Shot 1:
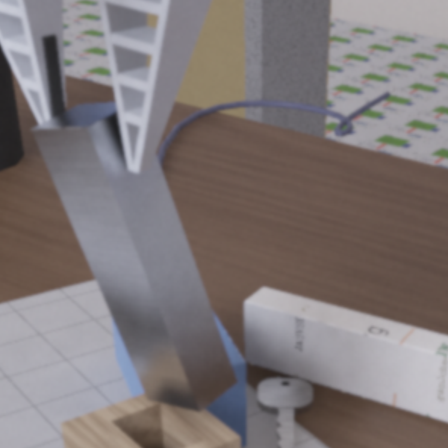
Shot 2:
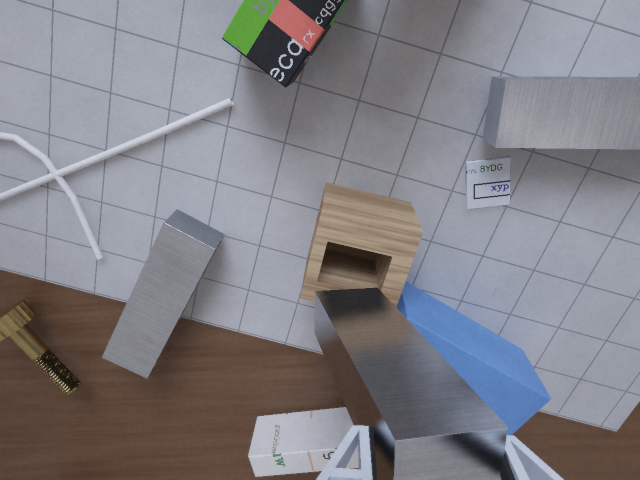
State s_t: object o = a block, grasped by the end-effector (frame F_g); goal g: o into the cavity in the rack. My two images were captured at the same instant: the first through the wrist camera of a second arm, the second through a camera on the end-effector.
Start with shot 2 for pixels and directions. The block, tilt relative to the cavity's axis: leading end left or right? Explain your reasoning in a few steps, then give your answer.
Leading end at [345, 310]
50 mm back along its center line: [387, 374]
If it were straight, that would be at [346, 397]
The difference has a component of 41.8 px right
At about 3.28 px/mm, that's 41.8 / 3.28 = 12.7 mm
Its rear end leans asin(12.7 / 50) = 15° that way, so its leading end points left
Answer: Left
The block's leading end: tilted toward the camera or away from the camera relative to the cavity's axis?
Away
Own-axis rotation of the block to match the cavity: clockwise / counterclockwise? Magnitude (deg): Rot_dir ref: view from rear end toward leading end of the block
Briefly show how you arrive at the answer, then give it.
Across its leading end, its midline runs from [314, 312] to [376, 308]
Matched to the cavity, that would run from [315, 306] to [375, 314]
So it's rolled about 12° counterclockwise
Answer: Clockwise, 12 deg
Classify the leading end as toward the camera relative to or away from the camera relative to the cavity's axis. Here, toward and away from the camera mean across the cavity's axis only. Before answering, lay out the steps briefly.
Shot 2: leading end at [345, 310], cavity at [353, 269]
Shot 1: leading end at [192, 391], cavity at [157, 430]
Let g be the gap along the axis, d the offset away from shot 2's camera, and s the offset to the right in shot 2
s ≈ -3.7 mm
In shot 2 it looks 16.5 mm out along the axis: 0.46 g + 0.89 d + 0.02 s = 16.5
In shot 1 it looks 12.1 mm out along the axis: 0.83 g + 0.39 d + 0.39 s = 12.1
Solving: g = 10.0 mm, d = 13.5 mm
Answer: Away
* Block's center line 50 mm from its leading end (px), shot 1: [136, 250]
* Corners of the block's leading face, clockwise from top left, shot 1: [147, 400], [184, 371], [238, 382], [200, 412]
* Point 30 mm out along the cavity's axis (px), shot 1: [151, 349]
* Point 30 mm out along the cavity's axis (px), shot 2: [355, 308]
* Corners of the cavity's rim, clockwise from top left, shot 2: [327, 241], [392, 256], [379, 296], [316, 282]
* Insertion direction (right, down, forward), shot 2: [0.06, -0.40, 0.92]
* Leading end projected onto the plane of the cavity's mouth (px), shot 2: [345, 297]
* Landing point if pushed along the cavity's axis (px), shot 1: [193, 416]
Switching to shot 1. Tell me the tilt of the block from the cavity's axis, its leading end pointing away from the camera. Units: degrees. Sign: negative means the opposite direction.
-4
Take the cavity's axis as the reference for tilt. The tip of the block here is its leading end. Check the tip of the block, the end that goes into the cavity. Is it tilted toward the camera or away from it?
Toward the camera
